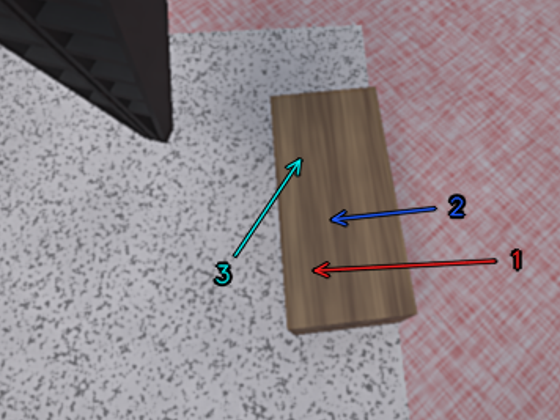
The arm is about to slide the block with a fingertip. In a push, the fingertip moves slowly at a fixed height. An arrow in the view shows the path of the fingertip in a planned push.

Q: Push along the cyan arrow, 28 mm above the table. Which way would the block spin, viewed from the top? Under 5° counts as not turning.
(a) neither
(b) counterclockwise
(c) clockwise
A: c

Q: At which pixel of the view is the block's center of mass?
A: [335, 210]

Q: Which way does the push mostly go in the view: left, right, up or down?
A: up

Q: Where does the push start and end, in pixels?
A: From [235, 255] to [299, 160]
